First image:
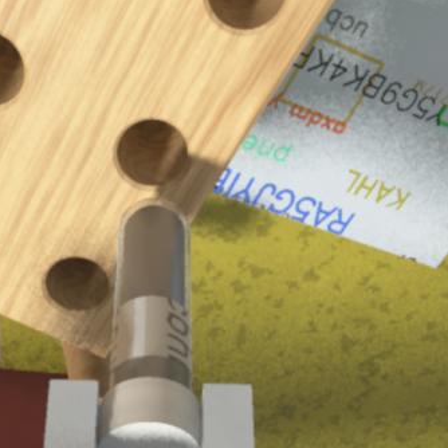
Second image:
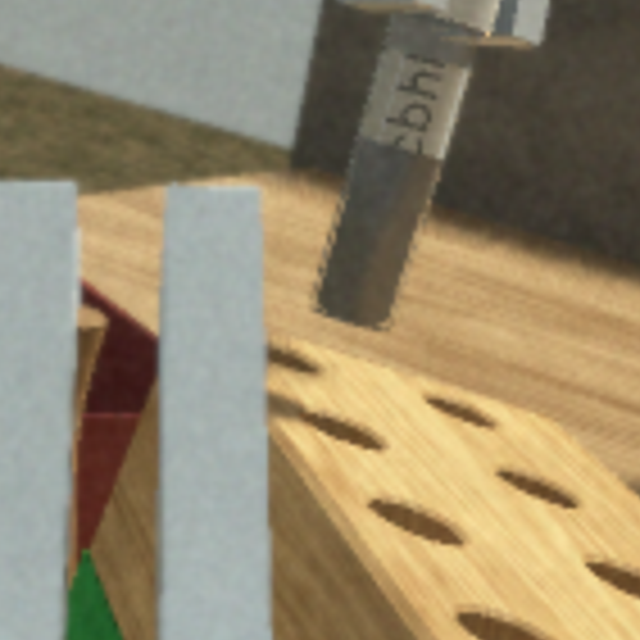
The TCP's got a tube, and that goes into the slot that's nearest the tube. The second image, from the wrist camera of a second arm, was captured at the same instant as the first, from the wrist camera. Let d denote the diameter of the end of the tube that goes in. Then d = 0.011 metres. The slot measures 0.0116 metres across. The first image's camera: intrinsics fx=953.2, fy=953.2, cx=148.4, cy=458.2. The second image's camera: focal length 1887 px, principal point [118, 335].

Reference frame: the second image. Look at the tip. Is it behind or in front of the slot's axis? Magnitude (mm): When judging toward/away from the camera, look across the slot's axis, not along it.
3 mm behind

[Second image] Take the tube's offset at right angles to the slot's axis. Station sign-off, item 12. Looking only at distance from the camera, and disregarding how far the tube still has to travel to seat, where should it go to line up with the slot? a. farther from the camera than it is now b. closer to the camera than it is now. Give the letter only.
b

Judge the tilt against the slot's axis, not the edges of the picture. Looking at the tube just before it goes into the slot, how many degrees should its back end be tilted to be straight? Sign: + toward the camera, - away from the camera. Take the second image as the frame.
+5.0°

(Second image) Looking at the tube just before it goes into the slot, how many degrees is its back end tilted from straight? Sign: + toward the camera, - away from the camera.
-5.0°

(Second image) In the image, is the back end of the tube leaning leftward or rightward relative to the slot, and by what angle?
Leftward, 5.7°

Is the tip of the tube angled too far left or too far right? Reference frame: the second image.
Too far right

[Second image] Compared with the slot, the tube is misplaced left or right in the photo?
Left

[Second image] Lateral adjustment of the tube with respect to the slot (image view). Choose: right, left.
Right
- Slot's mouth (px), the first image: [152, 155]
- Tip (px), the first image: [154, 224]
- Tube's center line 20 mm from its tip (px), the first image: [152, 313]
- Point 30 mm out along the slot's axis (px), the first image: [150, 256]
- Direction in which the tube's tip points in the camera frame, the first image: [0.02, -0.78, 0.62]
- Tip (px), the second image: [349, 320]
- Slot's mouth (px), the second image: [342, 427]
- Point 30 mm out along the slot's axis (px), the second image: [433, 207]
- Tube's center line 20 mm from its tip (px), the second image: [394, 167]
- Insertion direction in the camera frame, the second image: [-0.34, 0.91, 0.24]
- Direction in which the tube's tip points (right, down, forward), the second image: [-0.27, 0.95, 0.14]
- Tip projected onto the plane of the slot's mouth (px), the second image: [312, 409]
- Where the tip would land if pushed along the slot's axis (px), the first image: [155, 184]

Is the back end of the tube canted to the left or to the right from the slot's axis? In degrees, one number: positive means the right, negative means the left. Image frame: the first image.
-0.2

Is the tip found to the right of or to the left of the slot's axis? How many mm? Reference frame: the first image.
1 mm right

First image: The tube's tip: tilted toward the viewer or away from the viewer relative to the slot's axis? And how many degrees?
7.5 degrees toward

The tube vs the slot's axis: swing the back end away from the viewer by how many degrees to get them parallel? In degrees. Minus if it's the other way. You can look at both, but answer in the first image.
-7.5
